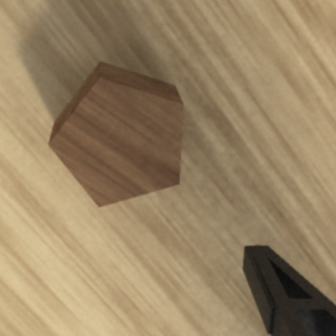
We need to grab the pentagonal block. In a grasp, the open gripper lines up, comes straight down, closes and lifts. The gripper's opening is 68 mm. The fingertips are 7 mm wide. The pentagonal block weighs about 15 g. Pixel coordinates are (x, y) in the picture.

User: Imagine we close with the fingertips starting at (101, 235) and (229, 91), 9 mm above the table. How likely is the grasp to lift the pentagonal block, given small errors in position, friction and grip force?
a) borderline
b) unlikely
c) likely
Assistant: b
